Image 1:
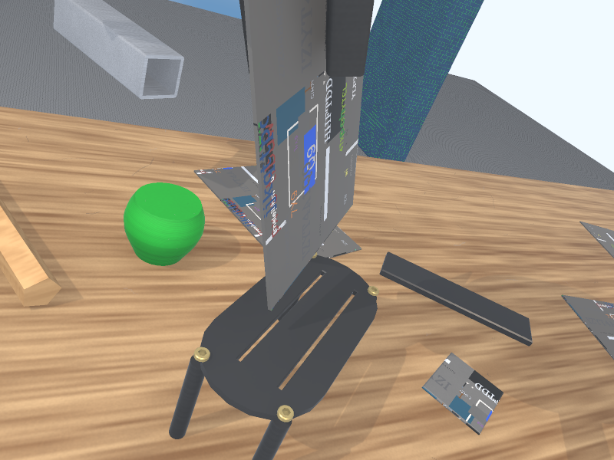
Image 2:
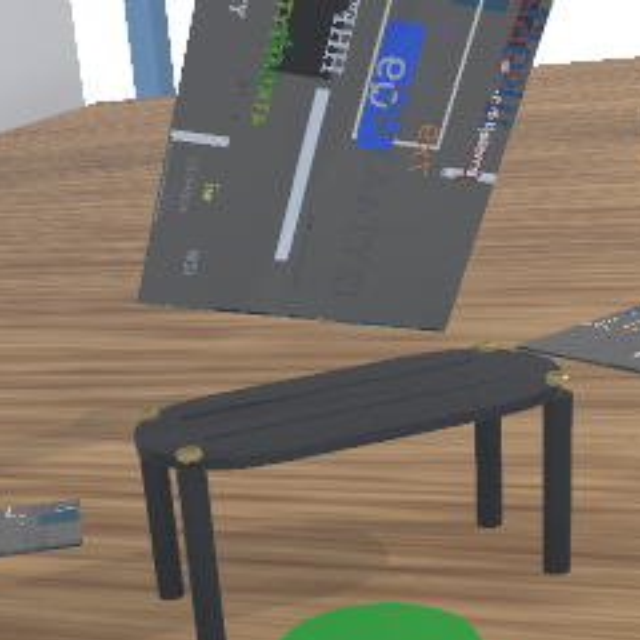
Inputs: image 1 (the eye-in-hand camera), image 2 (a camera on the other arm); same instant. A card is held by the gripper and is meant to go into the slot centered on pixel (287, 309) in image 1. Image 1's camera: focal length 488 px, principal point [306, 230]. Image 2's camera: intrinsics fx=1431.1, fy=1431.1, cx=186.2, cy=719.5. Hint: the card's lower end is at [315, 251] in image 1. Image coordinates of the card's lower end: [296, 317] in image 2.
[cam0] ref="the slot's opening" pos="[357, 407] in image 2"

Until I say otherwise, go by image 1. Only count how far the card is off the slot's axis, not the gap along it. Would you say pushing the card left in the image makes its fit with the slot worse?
No

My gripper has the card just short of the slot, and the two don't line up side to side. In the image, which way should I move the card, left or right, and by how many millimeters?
Left, 0.9 mm

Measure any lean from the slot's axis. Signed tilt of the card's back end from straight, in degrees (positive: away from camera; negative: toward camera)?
-12°

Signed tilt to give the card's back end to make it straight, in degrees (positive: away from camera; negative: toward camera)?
+12°

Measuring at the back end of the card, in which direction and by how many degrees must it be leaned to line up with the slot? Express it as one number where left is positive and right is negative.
-16°

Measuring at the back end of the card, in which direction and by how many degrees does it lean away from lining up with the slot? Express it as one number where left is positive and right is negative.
+16°

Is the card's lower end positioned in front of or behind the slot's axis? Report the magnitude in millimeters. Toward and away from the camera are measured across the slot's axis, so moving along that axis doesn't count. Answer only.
behind, 10.0 mm

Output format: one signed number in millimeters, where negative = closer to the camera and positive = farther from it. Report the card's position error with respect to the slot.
10.0

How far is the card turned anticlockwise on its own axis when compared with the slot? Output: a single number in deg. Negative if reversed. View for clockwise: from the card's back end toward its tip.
1

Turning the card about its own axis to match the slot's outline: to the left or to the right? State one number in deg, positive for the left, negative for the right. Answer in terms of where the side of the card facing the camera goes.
1

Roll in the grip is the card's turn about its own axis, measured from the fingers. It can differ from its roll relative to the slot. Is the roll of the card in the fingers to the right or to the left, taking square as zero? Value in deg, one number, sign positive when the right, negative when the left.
-29
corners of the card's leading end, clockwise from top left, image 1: [348, 206], [351, 207], [273, 308], [270, 307]
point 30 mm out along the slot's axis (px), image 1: [319, 233]
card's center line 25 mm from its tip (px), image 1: [316, 186]
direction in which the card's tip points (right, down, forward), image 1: [0.00, 0.75, 0.66]
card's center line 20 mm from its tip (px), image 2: [329, 193]
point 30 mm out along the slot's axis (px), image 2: [345, 223]
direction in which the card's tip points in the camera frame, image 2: [-0.20, 0.79, 0.58]
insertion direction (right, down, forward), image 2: [0.12, 0.87, 0.48]
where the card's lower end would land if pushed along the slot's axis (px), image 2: [304, 421]
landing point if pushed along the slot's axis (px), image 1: [298, 291]
